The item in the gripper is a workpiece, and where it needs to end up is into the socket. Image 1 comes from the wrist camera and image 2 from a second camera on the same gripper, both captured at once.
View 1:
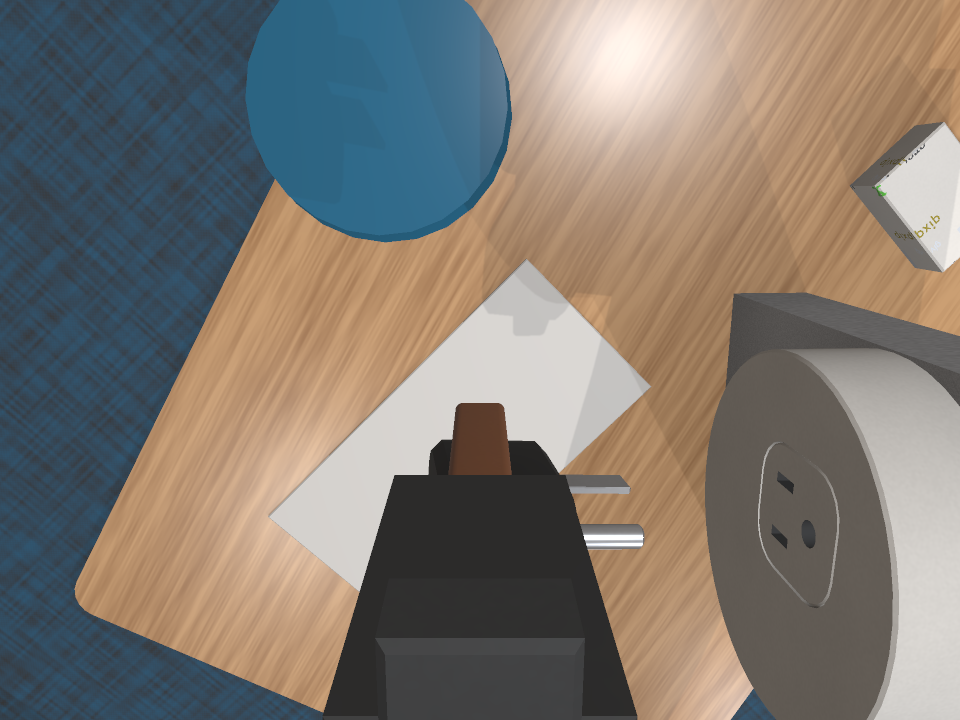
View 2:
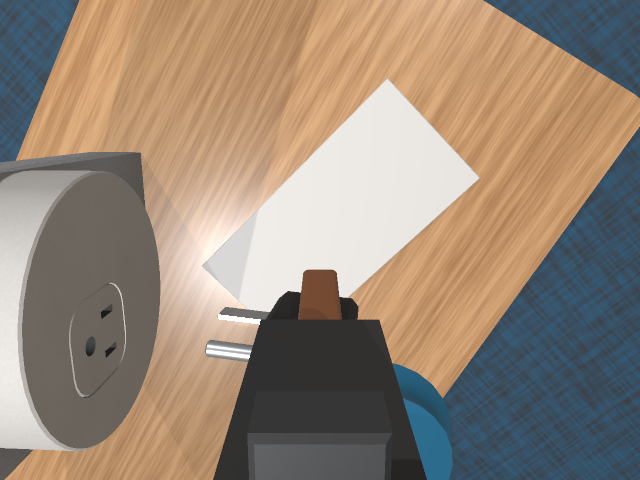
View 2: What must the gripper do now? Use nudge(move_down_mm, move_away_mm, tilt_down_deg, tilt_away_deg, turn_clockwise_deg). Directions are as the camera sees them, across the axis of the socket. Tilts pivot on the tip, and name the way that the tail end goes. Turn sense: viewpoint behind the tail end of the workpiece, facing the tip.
nudge(0.4, -0.9, -6, 2, 0)
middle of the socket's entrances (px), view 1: (793, 520)
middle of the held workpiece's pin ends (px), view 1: (630, 522)
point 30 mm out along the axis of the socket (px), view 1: (652, 524)
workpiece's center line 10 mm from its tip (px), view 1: (584, 522)
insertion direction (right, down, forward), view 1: [1.00, -0.01, 0.06]
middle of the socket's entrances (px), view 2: (100, 337)
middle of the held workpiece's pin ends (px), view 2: (214, 339)
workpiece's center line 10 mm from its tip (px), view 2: (247, 343)
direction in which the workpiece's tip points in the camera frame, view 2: [-0.99, -0.10, 0.12]
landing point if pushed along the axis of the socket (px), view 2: (102, 336)
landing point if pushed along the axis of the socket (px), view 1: (791, 518)

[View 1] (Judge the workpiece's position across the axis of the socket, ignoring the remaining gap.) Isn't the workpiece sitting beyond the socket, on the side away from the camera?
Yes

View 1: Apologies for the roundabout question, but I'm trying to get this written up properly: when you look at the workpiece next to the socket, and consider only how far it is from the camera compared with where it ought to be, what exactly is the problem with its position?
It's too far from the camera

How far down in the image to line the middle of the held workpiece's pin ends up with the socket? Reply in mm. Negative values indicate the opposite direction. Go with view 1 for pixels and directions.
0
